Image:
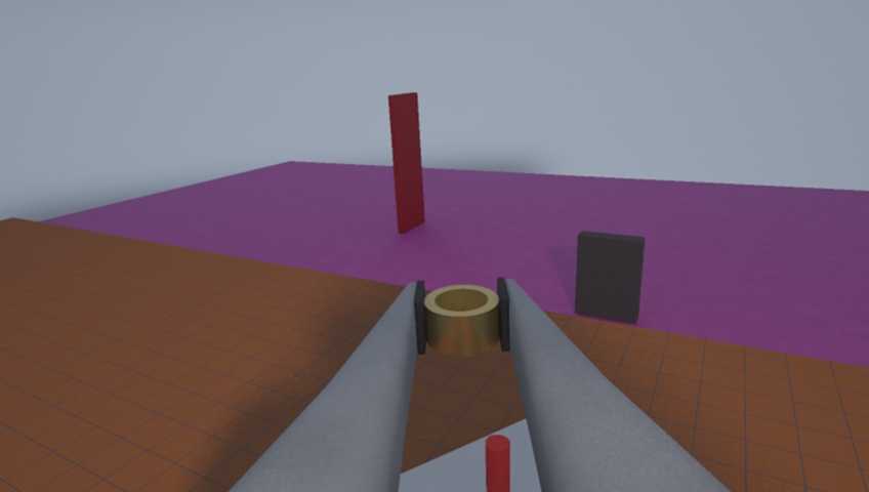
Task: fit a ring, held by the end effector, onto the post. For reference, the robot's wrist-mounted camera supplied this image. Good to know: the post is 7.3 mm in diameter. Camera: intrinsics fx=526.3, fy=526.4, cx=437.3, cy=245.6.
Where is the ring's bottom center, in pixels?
[462, 338]
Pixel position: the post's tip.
[497, 442]
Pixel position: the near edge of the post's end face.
[498, 451]
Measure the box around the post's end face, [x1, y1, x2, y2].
[485, 434, 510, 451]
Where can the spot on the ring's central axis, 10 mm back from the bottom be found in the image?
[461, 308]
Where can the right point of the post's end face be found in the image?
[510, 442]
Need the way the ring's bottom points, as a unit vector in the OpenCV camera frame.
[0.05, 0.94, 0.32]
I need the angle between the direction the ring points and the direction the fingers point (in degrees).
90°
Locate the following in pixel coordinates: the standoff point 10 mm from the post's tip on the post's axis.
[497, 413]
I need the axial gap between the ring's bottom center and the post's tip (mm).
24.9 mm
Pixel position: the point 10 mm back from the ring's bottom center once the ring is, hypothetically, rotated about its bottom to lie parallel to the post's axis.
[461, 308]
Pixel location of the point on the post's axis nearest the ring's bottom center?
[496, 367]
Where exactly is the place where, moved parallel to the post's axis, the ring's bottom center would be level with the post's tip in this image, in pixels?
[465, 408]
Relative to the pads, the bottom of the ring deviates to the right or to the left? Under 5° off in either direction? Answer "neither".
neither
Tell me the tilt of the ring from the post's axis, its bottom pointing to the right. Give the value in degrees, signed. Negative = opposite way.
0
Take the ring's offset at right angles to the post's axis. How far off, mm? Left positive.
9.4 mm
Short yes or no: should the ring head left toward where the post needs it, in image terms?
No
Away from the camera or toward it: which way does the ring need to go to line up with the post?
toward
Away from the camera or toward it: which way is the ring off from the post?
away
